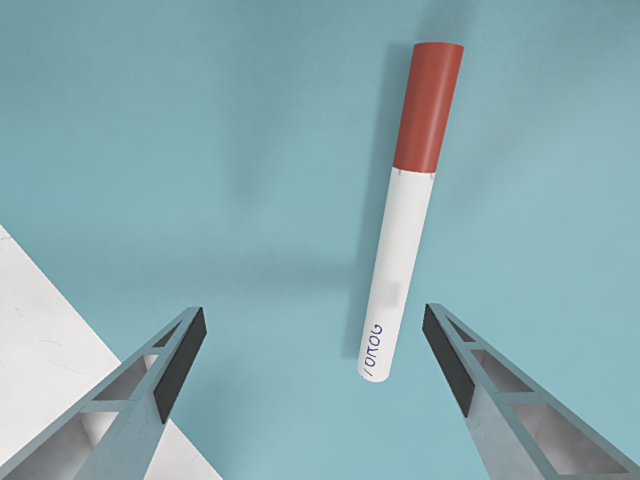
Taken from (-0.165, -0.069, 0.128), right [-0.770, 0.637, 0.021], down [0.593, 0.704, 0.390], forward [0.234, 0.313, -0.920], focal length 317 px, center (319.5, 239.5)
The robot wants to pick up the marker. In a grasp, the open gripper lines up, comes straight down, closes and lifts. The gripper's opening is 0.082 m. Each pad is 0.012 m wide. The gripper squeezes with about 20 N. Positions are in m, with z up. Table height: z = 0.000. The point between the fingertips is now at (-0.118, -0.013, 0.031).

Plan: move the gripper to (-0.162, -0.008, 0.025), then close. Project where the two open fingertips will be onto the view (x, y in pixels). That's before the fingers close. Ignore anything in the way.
(303, 252) and (528, 249)

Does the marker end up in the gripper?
No
